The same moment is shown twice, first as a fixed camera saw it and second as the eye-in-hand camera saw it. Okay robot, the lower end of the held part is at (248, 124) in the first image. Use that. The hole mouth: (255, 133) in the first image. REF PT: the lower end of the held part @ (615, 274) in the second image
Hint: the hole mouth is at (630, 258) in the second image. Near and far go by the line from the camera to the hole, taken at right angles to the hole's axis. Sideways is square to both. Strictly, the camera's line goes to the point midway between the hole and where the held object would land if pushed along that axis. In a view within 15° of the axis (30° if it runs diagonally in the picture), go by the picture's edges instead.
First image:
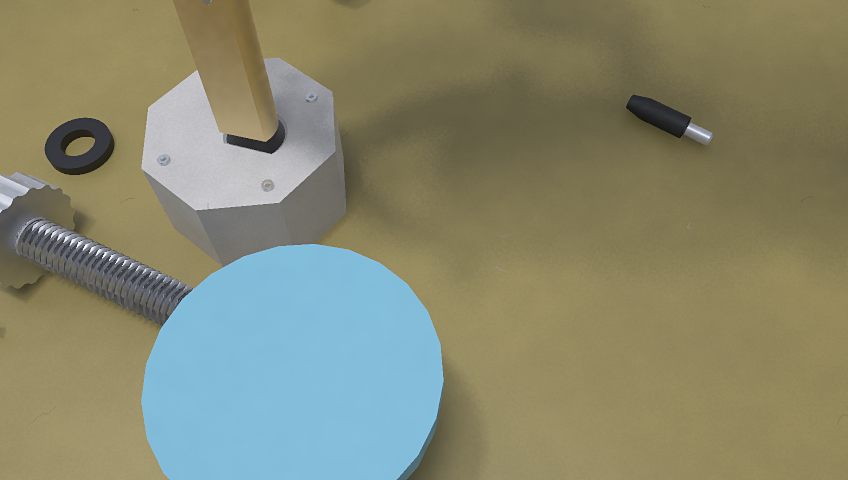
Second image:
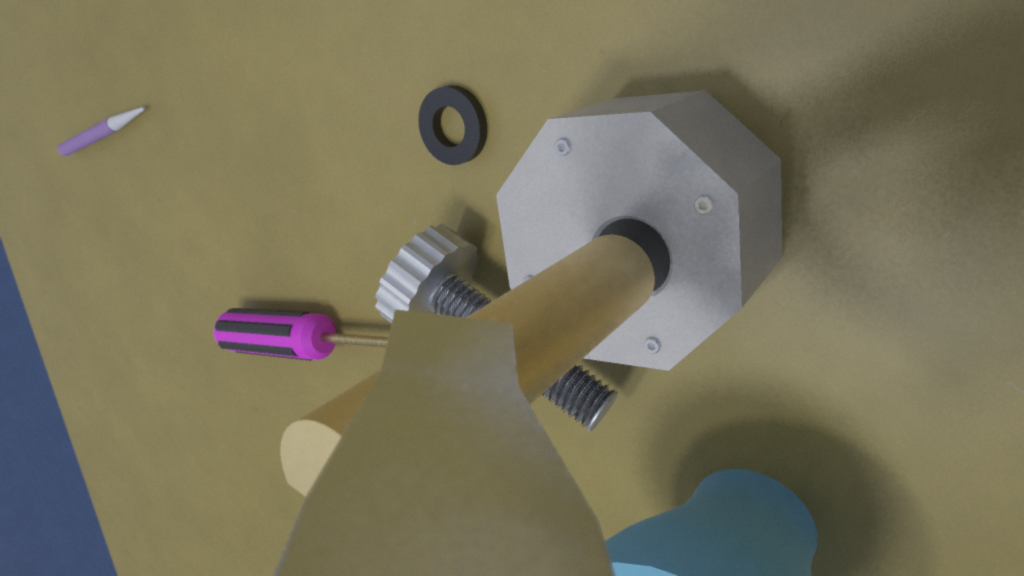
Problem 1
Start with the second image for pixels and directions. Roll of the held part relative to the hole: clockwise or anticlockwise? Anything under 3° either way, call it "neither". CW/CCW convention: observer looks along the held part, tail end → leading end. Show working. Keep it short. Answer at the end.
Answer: Across its leading end, its midline runs from (580, 258) to (652, 290)
Matched to the hole, that would run from (580, 257) to (652, 291)
So it's rolled about 2° anticlockwise
Answer: neither
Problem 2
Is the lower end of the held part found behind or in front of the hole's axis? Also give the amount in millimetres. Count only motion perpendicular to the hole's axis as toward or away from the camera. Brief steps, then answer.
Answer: The second image: leading end at (615, 274), hole at (630, 258)
The first image: leading end at (248, 124), hole at (255, 133)
Let g be the gap along the axis, d the offset away from the second image's camera, and s the offset downward in the second image
s ≈ 0.9 mm
In the second image it looks 5.0 mm out along the axis: 0.51 g + 0.86 d = 5.0
In the first image it looks 3.6 mm out along the axis: 0.66 g - 0.29 d - 0.7 s = 3.6
Solving: g = 7.1 mm, d = 1.6 mm
Answer: 1.6 mm behind
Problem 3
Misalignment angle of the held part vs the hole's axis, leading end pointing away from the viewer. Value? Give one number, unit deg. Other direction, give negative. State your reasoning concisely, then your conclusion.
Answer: Leading end at (615, 274)
30 mm back along its center line: (554, 319)
If it were straight, that would be at (553, 321)
The difference has a component of 1.9 px toward the viewer
At about 3.73 px/mm, that's 1.9 / 3.73 = 0.5 mm
Its tail end leans asin(0.5 / 30) = 1° that way, so its leading end points away from the viewer
Answer: 1
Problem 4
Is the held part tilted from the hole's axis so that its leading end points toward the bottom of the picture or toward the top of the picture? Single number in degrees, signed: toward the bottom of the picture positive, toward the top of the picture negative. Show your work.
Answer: Leading end at (615, 274)
30 mm back along its center line: (554, 319)
If it were straight, that would be at (553, 321)
The difference has a component of 1.4 px toward the top of the picture
At about 4.81 px/mm, that's 1.4 / 4.81 = 0.3 mm
Its tail end leans asin(0.3 / 30) = 1° that way, so its leading end points toward the bottom of the picture
Answer: 1
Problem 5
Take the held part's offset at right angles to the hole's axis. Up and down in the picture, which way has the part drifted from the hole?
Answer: Down
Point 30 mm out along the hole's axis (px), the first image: (235, 71)
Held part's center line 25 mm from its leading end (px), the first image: (232, 70)
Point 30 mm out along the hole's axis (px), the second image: (572, 302)
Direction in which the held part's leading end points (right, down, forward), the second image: [0.54, -0.33, 0.77]
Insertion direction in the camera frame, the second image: [0.55, -0.34, 0.76]
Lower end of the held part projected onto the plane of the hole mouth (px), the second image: (627, 264)
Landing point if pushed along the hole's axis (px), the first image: (253, 137)
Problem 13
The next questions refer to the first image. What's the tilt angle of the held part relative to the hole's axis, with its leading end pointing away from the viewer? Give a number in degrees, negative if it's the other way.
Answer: -1
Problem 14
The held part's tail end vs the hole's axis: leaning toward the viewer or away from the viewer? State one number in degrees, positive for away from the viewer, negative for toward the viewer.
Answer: 1
